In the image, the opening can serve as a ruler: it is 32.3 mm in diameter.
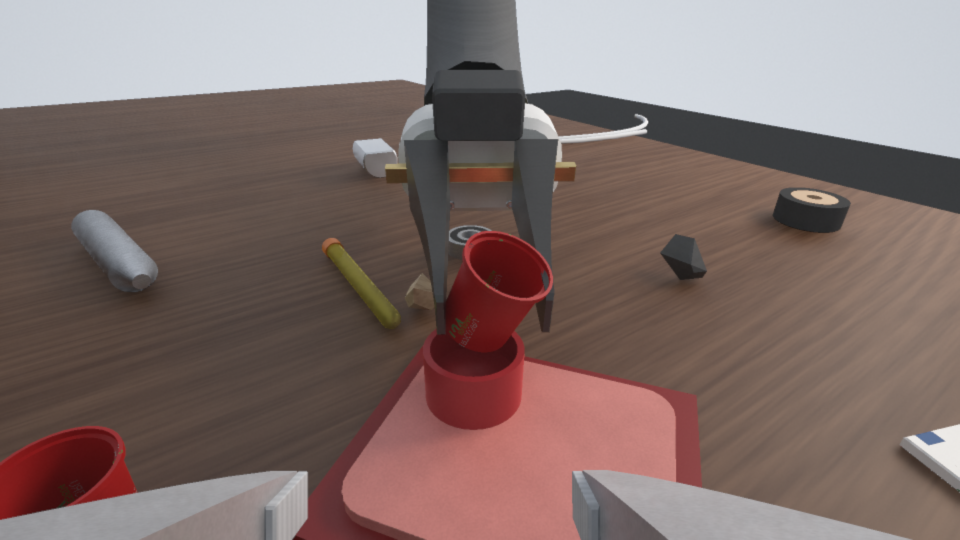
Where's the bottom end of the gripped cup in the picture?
(475, 322)
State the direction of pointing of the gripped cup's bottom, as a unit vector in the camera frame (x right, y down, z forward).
[-0.36, 0.68, 0.64]
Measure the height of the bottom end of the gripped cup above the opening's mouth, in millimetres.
5.8 mm
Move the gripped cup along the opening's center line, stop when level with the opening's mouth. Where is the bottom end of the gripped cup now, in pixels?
(475, 334)
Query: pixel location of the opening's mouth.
(473, 347)
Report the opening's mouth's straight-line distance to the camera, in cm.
17.8 cm
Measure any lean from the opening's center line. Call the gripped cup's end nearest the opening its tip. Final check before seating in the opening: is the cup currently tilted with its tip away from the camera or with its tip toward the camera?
It is tilted with its tip 14° away from the camera.
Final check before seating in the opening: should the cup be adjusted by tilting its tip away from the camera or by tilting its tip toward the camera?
It should be adjusted by tilting its tip 14° toward the camera.
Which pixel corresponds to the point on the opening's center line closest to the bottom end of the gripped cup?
(473, 334)
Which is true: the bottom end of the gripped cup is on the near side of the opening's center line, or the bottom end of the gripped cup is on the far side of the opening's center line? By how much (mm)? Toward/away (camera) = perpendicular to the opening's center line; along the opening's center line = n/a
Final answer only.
far side, 7.5 mm
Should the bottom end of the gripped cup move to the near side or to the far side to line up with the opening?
near side
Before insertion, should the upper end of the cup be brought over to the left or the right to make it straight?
left
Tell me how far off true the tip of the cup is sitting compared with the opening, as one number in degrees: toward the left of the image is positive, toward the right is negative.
21°
